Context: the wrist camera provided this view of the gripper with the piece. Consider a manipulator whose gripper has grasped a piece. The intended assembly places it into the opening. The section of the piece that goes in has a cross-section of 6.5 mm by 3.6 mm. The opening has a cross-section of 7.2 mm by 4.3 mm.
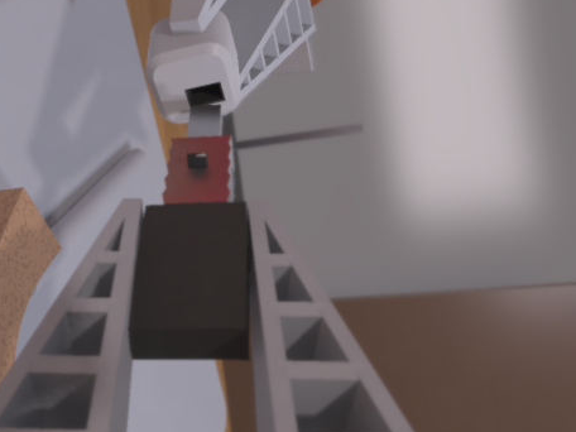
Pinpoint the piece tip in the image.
[206, 111]
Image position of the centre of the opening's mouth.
[205, 95]
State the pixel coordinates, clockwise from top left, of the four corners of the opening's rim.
[186, 90], [219, 83], [223, 99], [191, 107]
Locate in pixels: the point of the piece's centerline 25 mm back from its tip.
[200, 189]
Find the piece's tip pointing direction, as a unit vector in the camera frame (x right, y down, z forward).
[0.09, -0.62, 0.78]
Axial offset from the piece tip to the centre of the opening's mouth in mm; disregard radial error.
2.7 mm
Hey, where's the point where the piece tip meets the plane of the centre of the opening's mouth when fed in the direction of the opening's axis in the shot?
[206, 104]
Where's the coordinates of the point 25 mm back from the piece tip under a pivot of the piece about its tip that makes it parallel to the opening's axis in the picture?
[207, 188]
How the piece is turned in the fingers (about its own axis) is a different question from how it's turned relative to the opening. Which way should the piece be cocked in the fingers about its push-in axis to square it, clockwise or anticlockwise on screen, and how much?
clockwise, 6.9°
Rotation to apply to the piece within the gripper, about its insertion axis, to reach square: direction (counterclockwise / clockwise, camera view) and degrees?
clockwise, 6.9°
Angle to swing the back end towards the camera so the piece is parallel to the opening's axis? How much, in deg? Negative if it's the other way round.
0.9
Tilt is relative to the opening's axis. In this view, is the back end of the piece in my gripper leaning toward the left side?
Yes
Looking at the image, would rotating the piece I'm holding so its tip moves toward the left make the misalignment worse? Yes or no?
No
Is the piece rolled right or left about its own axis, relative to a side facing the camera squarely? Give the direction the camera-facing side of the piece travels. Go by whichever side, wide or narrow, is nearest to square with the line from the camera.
left
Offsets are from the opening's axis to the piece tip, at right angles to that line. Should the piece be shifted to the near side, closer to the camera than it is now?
Yes
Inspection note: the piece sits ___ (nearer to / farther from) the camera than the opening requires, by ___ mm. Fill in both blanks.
Farther from, 2.5 mm
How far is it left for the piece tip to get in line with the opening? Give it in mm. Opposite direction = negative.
0.3
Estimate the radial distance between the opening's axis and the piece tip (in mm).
2.5
